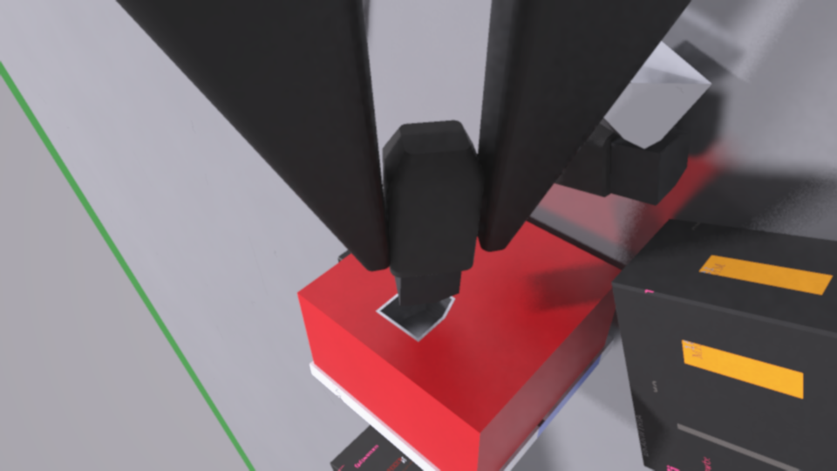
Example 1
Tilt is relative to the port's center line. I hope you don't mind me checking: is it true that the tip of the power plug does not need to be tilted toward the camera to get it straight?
No
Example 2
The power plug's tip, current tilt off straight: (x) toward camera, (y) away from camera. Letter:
y
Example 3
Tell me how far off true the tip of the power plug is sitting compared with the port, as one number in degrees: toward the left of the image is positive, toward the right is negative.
3.1°
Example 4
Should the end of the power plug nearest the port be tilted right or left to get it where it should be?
right
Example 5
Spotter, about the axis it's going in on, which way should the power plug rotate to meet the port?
Counterclockwise
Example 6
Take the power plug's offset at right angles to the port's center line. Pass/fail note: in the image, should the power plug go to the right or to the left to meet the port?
To the left
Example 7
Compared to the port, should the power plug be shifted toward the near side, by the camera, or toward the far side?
Toward the far side, 2 mm.
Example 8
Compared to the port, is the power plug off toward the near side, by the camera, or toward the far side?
Toward the near side, 2 mm.
